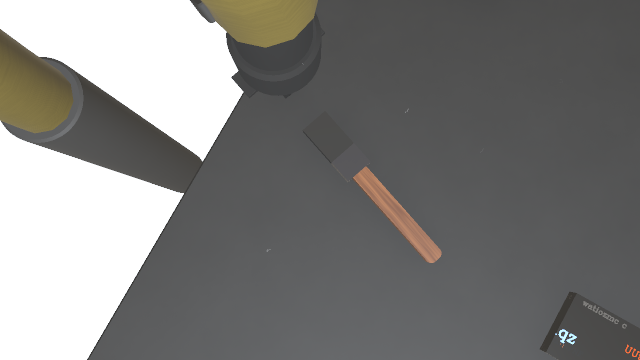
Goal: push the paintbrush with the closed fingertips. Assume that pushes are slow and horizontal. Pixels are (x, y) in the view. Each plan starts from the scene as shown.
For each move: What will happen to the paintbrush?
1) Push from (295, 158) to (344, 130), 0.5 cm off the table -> It slides, and turns clockwise by about 20° (seen from above).
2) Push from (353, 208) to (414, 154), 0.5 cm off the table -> It slides, and turns counterclockwise by about 40° (seen from above).
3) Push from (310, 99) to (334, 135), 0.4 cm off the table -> It slides along with almost no turn.
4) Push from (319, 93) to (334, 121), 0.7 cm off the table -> It slides along with almost no turn.
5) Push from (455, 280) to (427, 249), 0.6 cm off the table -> It slides along with almost no turn.
